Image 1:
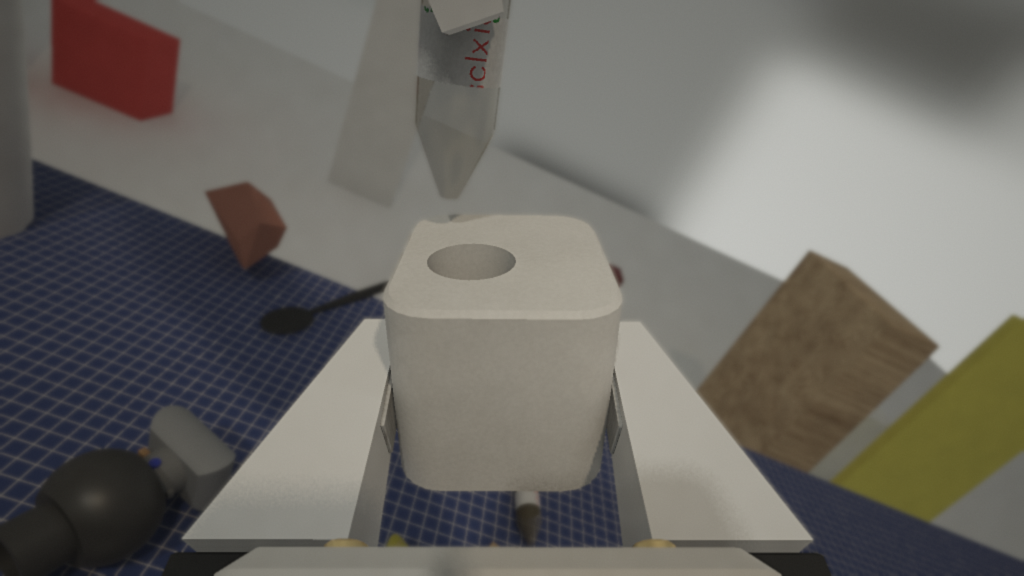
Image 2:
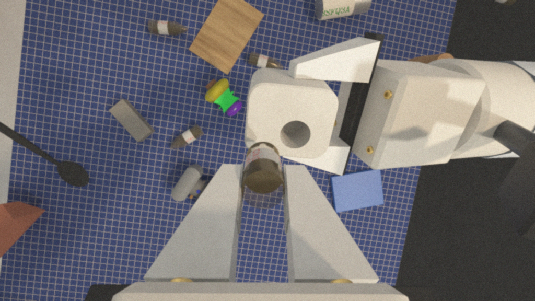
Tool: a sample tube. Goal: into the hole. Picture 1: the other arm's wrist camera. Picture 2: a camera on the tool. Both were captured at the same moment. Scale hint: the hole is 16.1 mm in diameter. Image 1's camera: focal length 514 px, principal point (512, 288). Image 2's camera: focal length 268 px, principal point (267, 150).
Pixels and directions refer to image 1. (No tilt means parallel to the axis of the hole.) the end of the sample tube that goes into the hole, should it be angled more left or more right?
right

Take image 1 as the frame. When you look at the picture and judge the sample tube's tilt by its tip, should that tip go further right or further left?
The tip should go further right.

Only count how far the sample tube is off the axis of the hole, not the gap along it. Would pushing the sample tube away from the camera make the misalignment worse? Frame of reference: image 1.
Yes

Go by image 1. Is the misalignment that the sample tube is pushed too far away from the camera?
Yes

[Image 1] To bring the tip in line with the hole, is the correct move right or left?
right

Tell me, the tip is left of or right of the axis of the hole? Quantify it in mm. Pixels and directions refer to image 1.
left, 4 mm
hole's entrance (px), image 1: (471, 260)
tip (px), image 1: (449, 196)
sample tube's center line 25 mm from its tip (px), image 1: (460, 64)
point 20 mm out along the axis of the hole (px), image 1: (469, 149)
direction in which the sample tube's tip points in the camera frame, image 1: [-0.14, 0.88, 0.45]
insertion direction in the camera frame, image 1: [-0.02, 0.89, 0.46]
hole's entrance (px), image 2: (295, 134)
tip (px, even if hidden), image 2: (262, 147)
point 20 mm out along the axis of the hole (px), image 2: (299, 153)
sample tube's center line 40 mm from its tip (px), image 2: (263, 184)
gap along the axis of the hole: 7 mm
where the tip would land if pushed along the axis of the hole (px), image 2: (262, 141)
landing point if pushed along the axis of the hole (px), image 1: (450, 228)
